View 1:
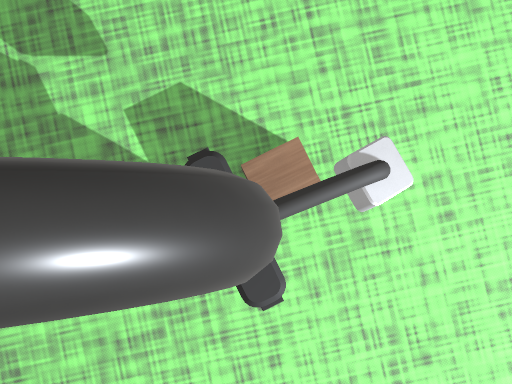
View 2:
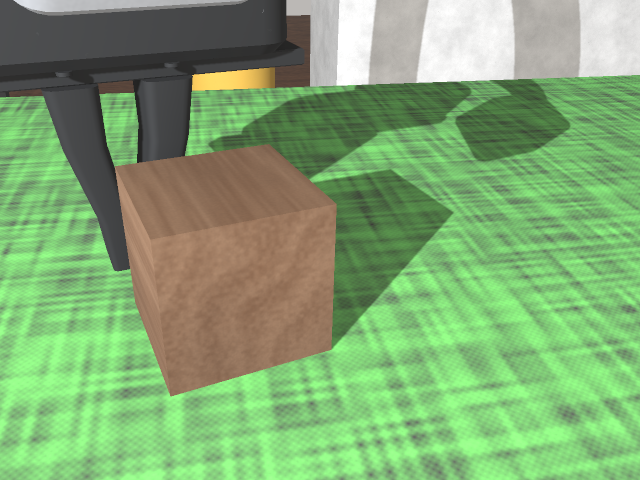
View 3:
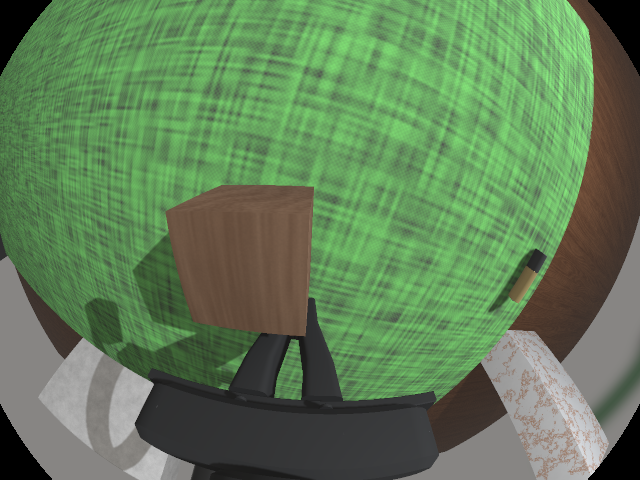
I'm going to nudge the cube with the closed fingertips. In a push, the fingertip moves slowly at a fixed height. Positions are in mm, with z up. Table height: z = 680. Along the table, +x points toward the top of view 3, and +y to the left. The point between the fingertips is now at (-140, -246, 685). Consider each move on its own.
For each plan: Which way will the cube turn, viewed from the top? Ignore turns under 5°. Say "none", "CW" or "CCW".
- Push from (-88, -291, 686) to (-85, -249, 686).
none
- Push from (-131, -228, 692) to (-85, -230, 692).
none
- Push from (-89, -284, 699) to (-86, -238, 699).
none
